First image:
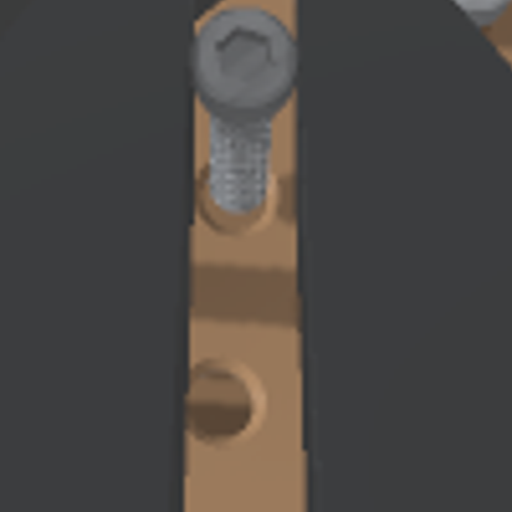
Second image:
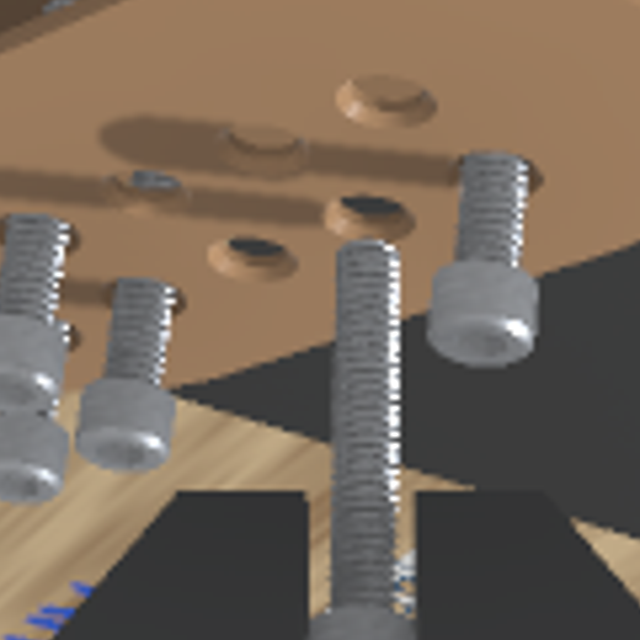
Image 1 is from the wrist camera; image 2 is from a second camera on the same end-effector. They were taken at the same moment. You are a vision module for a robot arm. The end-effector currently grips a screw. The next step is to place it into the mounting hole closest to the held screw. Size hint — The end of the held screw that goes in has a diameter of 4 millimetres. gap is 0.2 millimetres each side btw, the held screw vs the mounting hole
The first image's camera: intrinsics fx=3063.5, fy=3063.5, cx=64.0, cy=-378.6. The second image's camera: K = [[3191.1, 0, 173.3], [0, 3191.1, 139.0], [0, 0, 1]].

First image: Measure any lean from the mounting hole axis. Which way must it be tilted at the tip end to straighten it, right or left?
left
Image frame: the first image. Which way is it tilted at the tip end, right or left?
right
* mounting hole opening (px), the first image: (236,194)
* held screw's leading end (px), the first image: (238,185)
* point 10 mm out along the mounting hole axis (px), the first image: (250,153)
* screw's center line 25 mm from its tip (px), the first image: (243,73)
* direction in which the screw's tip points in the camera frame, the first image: [0.04, 0.43, 0.90]
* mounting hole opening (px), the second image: (369,219)
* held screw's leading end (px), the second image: (367,252)
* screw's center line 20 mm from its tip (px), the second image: (363,552)
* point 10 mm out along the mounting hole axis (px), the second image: (354,363)
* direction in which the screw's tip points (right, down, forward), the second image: [0.04, -0.86, 0.51]
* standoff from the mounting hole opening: 2.4 mm
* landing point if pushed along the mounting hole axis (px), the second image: (371,219)
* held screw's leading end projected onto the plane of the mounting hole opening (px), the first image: (235,195)
